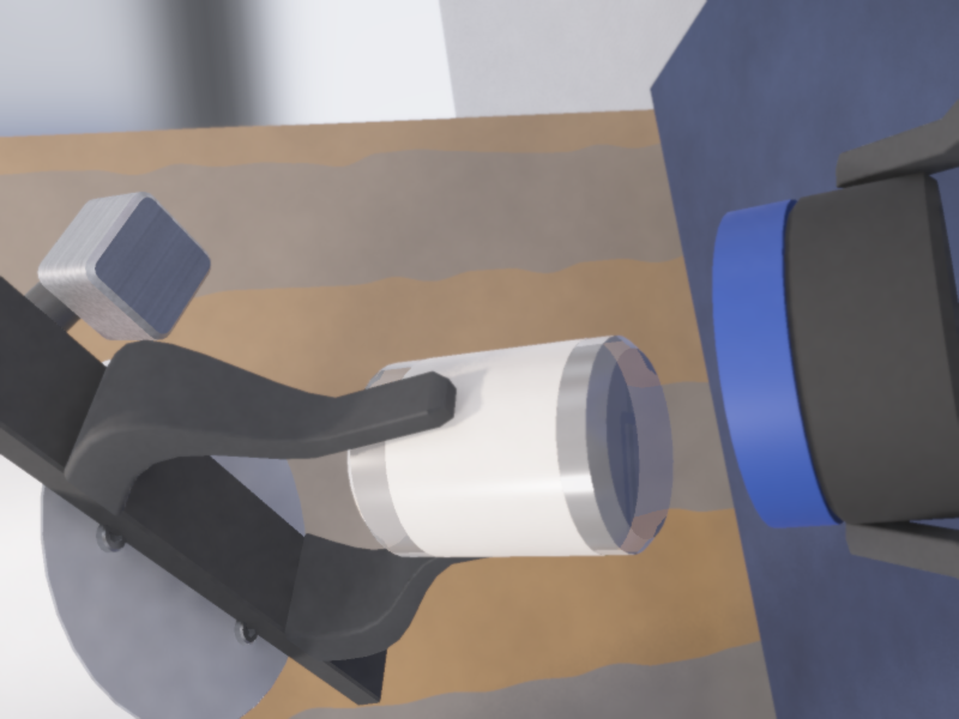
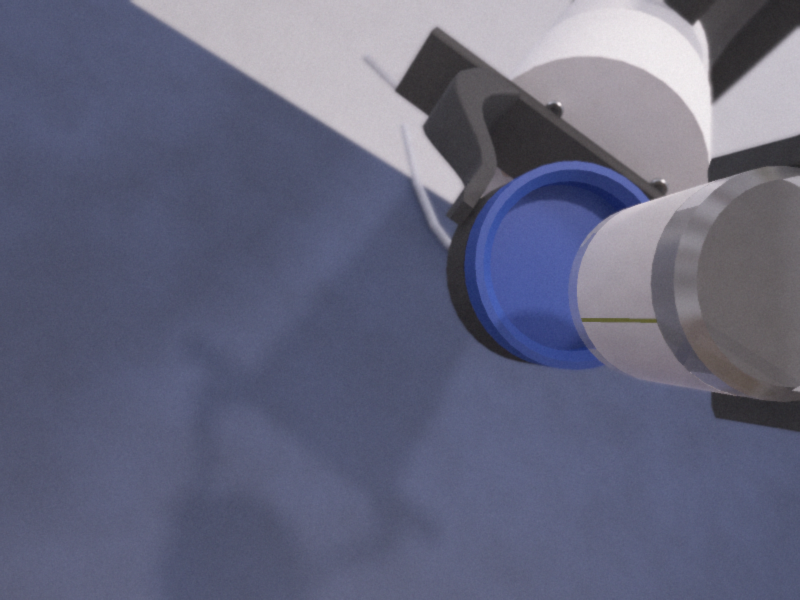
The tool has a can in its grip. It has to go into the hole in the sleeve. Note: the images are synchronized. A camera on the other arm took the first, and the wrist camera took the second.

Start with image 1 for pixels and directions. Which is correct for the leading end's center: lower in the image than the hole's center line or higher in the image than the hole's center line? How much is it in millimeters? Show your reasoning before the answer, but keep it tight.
Leading end at x=642, y=442, hole at x=757, y=368
Gap along the axis ≈ 17.1 mm
Pushed straight in, it lands at x=767, y=430
Its miss has a component of 62.9 px toward the bottom of the picture
Scale that way ≈ 7.7 px/mm
Offset = 62.9 / 7.7 = 8.2 mm
Answer: Lower, 8.2 mm

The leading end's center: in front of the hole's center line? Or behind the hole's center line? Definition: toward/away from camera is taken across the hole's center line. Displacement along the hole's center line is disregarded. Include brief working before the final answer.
Image 1: leading end at x=642, y=442, hole at x=757, y=368
Image 2: leading end at x=646, y=292, hole at x=576, y=265
Let g be the gap along the axis, d the offset away from image 1's camera, and s the offset downward in image 1
s ≈ 8.2 mm
In image 1 it looks 16.6 mm out along the axis: 0.98 g - 0.2 d + 0.01 s = 16.6
In image 2 it looks 6.7 mm across the axis (down is positive): 0.7 d + 0.71 s = 6.7
Solving: g = 17.1 mm, d = 1.3 mm
Answer: Behind

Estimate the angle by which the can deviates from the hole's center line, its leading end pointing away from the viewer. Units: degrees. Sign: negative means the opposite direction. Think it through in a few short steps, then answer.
Leading end at x=642, y=442
30 mm back along its center line: x=456, y=455
If it were straight, that would be at x=455, y=461
The difference has a component of 1.9 px away from the viewer
At about 3.22 px/mm, that's 1.9 / 3.22 = 0.6 mm
Its rear end leans asin(0.6 / 30) = 1° that way, so its leading end points toward the viewer
Answer: -1

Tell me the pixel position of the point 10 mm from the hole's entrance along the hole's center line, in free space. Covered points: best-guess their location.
x=682, y=377

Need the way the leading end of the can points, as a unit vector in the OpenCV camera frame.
[0.87, -0.11, -0.48]

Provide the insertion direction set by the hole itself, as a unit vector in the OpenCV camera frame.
[0.88, -0.13, -0.46]

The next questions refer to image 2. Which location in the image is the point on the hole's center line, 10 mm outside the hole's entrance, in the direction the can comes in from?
x=598, y=261

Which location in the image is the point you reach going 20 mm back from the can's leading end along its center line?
x=706, y=288

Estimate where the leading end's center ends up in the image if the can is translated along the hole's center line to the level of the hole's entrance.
x=604, y=295
